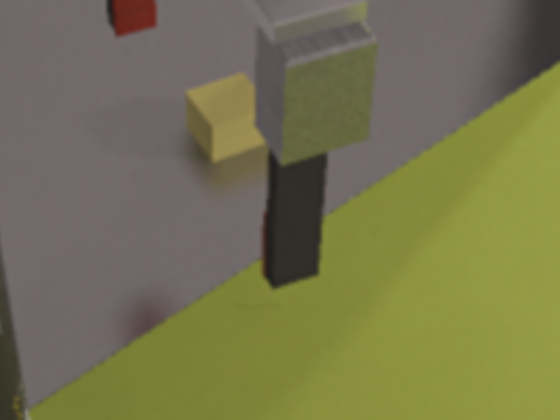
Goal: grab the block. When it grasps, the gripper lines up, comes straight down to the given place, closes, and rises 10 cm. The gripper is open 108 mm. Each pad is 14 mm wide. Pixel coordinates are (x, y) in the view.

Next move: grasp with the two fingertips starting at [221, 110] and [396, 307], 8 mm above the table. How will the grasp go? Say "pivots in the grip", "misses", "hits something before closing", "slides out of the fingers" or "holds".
hits something before closing
